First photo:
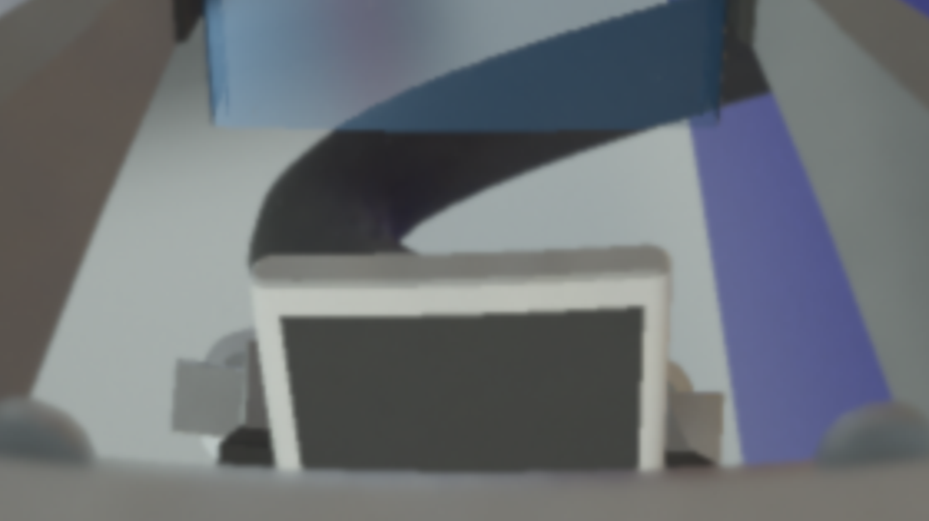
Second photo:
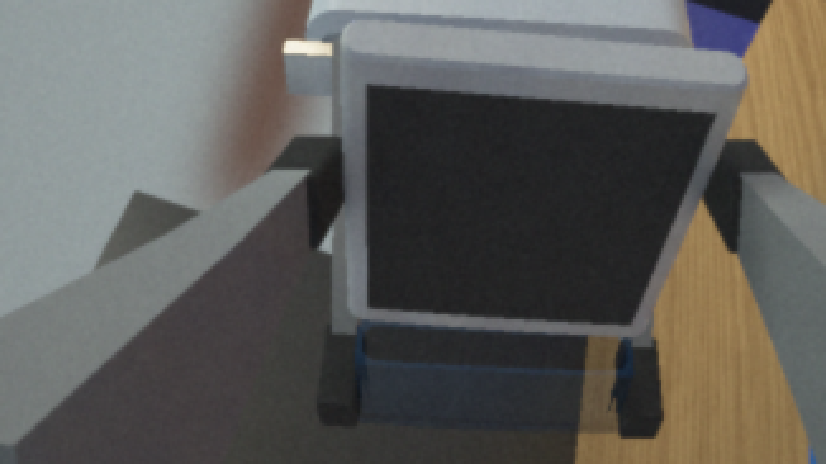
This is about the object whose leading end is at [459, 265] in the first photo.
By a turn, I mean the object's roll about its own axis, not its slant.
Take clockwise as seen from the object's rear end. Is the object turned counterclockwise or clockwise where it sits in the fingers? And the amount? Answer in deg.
0°
